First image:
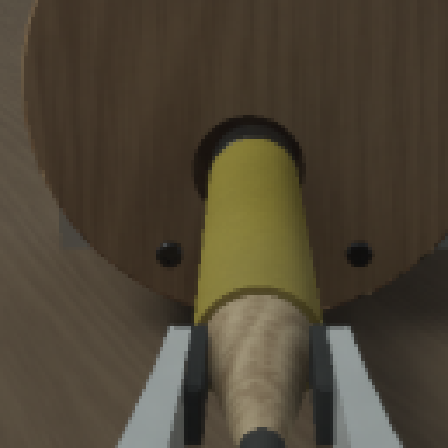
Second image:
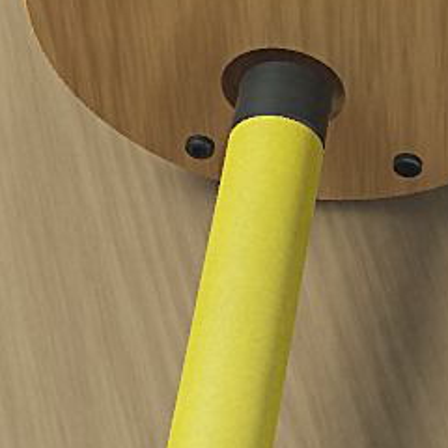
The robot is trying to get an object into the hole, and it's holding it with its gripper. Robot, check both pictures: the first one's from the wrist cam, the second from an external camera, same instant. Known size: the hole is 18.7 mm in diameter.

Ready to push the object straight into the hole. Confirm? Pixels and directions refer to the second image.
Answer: Yes. It's lined up and straight, so push it straight in.
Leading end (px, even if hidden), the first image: (253, 164)
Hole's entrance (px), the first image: (248, 170)
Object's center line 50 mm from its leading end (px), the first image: (256, 254)
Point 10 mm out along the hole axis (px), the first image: (248, 184)
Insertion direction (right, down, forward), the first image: [-0.01, -0.28, 0.96]
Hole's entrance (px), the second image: (283, 90)
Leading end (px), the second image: (287, 87)
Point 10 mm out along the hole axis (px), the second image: (272, 141)
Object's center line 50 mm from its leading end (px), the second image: (235, 364)
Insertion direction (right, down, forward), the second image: [0.12, -0.77, 0.63]
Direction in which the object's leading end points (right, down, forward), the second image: [0.11, -0.77, 0.62]
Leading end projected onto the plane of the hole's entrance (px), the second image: (287, 85)
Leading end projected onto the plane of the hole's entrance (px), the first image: (253, 164)
